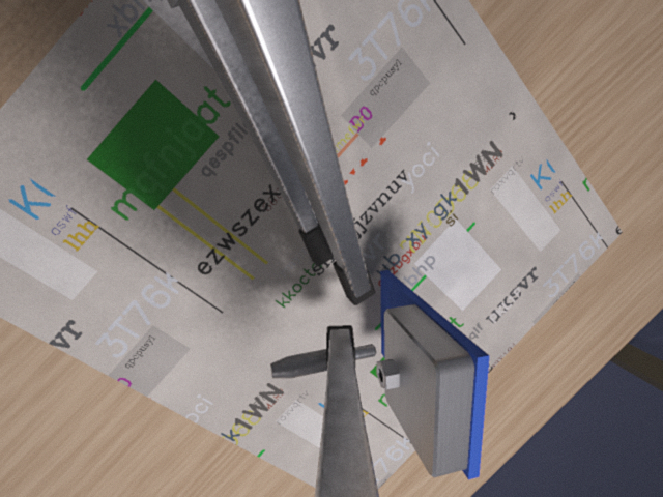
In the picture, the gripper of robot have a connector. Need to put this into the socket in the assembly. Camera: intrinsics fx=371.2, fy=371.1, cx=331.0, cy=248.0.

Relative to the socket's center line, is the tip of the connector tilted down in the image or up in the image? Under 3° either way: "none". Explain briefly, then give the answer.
Tip at (374, 349)
30 mm back along its center line: (307, 363)
If it were straight, that would be at (306, 362)
The difference has a component of 1.5 px down in the image
At about 2.51 px/mm, that's 1.5 / 2.51 = 0.6 mm
Its tail end leans asin(0.6 / 30) = 1° that way, so its tip points up in the image
So: none

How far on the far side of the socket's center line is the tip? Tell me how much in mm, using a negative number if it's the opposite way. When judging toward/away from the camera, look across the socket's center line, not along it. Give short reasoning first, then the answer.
Tip at (374, 349), socket at (380, 375)
Gap along the axis ≈ 2.4 mm
Pushed straight in, it lands at (379, 348)
Its miss has a component of 4.5 px toward the camera
Scale that way ≈ 0.67 px/mm
Offset = 4.5 / 0.67 = 6.7 mm
So: -6.7

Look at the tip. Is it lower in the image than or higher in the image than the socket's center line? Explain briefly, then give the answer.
Tip at (374, 349), socket at (380, 375)
Gap along the axis ≈ 2.4 mm
Pushed straight in, it lands at (379, 348)
Its miss has a component of 26.2 px up in the image
Scale that way ≈ 2.39 px/mm
Offset = 26.2 / 2.39 = 11.0 mm
So: Higher

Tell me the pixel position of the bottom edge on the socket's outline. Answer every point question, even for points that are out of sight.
(382, 382)

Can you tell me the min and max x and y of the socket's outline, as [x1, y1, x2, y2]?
[378, 368, 383, 382]

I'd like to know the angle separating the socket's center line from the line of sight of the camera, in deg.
73°

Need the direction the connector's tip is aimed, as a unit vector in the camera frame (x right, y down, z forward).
[0.96, -0.12, 0.26]

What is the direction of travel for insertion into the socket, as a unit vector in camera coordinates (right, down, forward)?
[0.97, -0.11, 0.22]

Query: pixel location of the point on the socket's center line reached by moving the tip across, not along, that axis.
(375, 376)

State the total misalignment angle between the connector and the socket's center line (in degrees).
2°
